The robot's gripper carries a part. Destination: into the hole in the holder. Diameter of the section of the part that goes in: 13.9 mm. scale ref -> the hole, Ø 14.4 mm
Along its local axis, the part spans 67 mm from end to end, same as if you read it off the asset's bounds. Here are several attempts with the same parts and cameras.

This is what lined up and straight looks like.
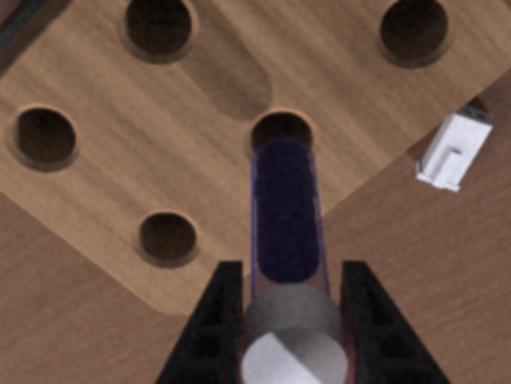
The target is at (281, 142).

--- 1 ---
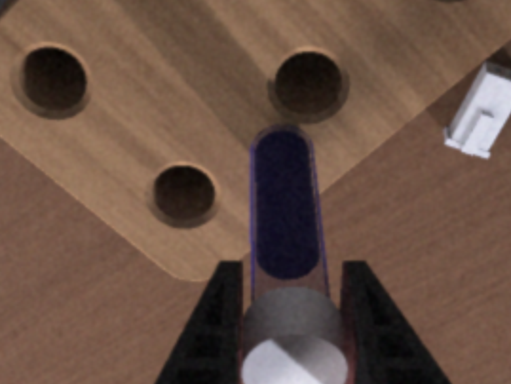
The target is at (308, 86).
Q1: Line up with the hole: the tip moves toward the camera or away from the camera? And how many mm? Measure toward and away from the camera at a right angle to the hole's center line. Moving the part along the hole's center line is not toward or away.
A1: toward, 13 mm
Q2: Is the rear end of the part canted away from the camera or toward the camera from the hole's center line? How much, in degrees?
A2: away, 5°
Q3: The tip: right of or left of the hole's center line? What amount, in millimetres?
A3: left, 7 mm

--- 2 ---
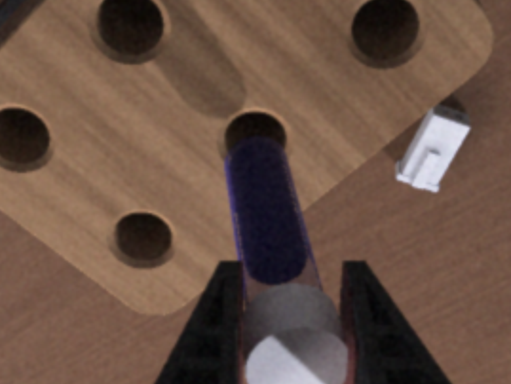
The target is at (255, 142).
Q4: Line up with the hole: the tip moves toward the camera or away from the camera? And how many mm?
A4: 0 mm
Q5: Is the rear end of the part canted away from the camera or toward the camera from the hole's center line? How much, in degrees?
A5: 0°
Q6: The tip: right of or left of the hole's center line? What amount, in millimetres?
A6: 0 mm
